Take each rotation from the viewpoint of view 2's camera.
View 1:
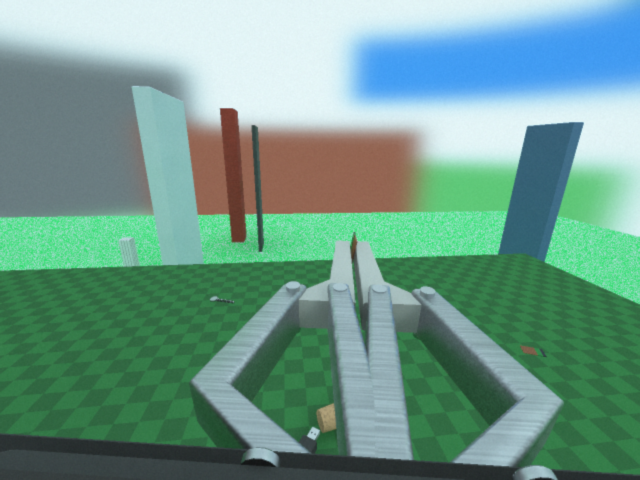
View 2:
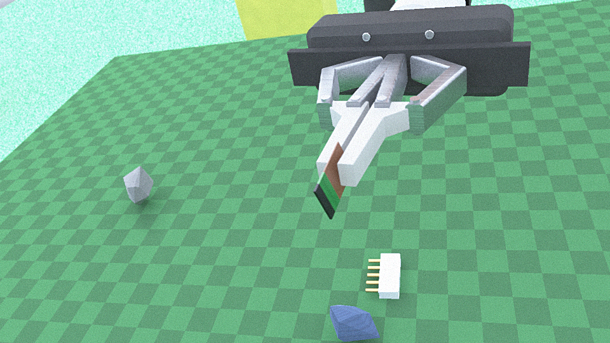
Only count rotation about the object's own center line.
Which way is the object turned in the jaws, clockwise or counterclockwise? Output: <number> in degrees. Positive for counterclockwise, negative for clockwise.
10

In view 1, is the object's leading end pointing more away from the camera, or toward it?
Away
